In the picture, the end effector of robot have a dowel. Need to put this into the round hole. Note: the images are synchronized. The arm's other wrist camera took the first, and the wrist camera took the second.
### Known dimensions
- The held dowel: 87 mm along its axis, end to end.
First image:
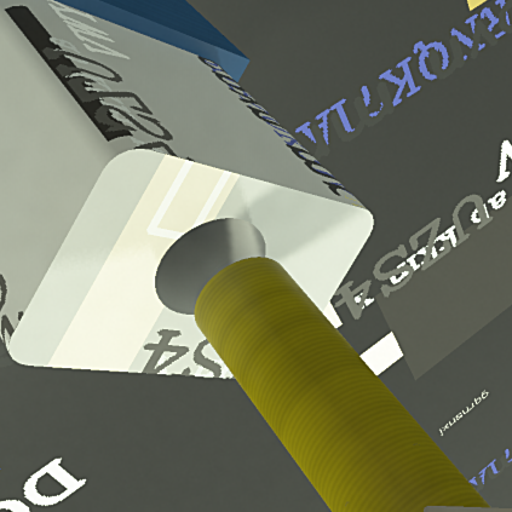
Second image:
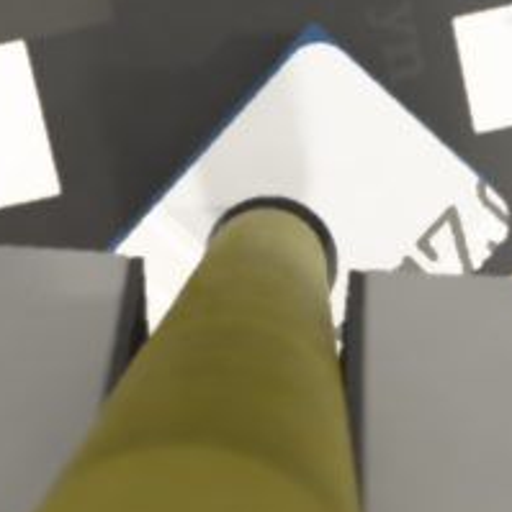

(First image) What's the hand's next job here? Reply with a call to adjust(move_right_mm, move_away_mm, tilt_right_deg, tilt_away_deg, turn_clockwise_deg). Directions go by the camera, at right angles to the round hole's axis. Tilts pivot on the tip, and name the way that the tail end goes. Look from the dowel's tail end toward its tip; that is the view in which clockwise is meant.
adjust(-0.4, 0.1, 0, 0, 0)
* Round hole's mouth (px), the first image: [212, 267]
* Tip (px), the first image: [242, 298]
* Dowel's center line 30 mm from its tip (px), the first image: [388, 481]
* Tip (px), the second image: [266, 267]
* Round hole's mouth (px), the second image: [270, 263]
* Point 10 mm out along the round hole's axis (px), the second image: [267, 276]
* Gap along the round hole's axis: 6.9 mm
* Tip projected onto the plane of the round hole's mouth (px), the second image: [268, 259]
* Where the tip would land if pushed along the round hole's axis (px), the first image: [215, 264]
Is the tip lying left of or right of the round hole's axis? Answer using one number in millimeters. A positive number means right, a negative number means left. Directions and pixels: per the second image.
-0.2
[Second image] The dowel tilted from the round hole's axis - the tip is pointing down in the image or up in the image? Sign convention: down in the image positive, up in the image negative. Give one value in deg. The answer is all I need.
-0.1
